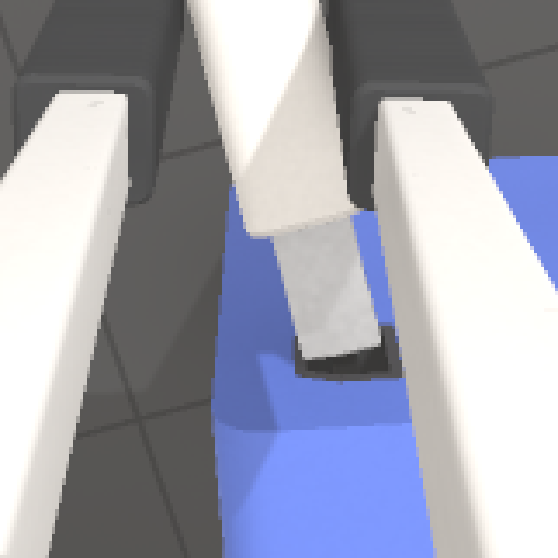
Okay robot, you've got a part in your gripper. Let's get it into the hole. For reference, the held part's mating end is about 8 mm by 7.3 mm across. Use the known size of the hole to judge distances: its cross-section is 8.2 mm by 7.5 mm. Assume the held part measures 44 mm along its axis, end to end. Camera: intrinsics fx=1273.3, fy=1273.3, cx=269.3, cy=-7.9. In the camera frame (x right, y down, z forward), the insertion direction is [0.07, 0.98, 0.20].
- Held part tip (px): [342, 343]
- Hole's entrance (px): [346, 353]
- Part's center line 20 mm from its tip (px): [288, 133]
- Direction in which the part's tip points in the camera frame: [0.25, 0.97, -0.02]
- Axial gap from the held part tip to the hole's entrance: 1.4 mm
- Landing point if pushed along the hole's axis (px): [342, 357]
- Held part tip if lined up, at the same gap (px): [345, 339]

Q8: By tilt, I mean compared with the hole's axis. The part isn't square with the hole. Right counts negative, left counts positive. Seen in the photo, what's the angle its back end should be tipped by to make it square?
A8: -11°

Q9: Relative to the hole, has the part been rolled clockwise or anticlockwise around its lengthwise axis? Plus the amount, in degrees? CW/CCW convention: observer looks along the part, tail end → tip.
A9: 0°

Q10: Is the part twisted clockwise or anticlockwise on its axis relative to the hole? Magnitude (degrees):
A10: 0°

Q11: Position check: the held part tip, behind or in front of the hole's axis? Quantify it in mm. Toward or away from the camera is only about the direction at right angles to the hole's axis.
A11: 0.7 mm in front

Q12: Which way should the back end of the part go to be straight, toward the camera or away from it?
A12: Toward the camera, by 13°.

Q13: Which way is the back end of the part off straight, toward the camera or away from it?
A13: Away from the camera, by 13°.
